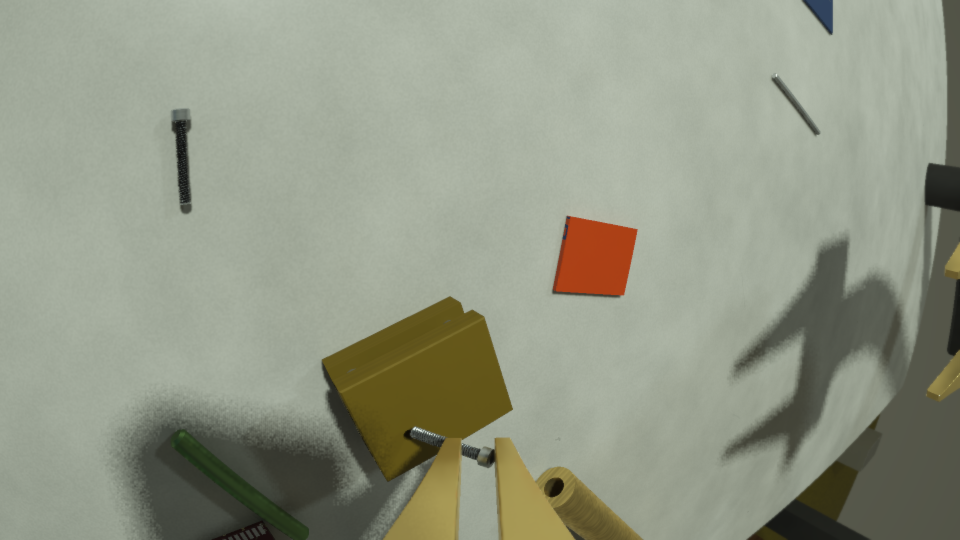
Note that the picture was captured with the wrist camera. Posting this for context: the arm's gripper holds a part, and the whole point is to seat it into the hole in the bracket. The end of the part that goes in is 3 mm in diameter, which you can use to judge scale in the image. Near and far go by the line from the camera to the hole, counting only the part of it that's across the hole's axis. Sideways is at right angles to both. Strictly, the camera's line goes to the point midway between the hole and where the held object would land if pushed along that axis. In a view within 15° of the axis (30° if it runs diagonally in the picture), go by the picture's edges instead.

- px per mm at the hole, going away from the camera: 3.1
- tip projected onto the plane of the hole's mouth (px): (410, 427)
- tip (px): (413, 431)
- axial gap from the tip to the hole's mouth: 0.24 cm
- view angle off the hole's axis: 38°
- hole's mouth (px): (409, 434)

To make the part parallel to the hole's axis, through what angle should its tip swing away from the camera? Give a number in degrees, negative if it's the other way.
19
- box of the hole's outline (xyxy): [403, 429, 415, 440]
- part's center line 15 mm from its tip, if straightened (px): (439, 464)

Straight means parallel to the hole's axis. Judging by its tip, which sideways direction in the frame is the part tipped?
Left

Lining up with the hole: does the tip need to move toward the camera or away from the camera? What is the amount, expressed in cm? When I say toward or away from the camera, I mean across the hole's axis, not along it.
away, 0.18 cm
